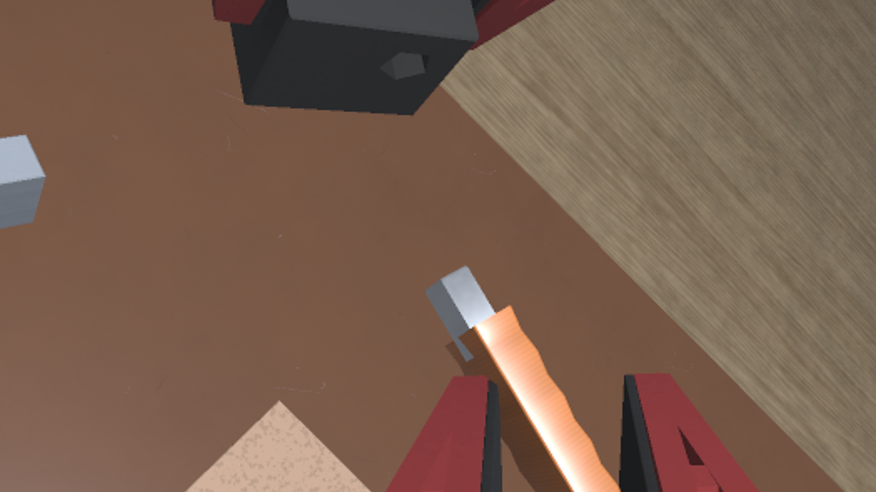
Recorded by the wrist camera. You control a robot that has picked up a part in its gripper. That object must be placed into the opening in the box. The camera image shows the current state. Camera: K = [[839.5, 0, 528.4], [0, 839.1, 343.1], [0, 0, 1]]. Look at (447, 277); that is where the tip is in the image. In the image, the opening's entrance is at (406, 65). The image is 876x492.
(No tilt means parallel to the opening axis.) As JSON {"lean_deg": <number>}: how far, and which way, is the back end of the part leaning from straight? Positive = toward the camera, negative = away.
{"lean_deg": -9}
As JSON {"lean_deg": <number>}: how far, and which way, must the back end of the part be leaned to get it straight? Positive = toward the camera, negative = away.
{"lean_deg": 9}
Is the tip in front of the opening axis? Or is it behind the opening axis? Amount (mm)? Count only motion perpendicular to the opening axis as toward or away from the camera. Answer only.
3.3 mm in front
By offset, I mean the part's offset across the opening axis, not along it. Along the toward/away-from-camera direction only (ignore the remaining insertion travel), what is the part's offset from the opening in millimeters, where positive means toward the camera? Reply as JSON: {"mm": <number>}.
{"mm": 3.3}
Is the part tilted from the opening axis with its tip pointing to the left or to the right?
Left
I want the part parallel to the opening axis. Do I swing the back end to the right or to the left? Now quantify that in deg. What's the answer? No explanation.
19 deg left
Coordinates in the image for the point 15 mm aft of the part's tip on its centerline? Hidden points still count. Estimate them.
(512, 386)
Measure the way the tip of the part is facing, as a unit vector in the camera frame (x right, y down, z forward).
[-0.51, -0.86, -0.02]
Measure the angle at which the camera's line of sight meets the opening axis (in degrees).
61
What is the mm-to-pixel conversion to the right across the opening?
7.8
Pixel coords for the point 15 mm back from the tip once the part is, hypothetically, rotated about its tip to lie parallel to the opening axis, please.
(473, 400)
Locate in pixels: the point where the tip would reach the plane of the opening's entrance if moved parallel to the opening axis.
(399, 53)
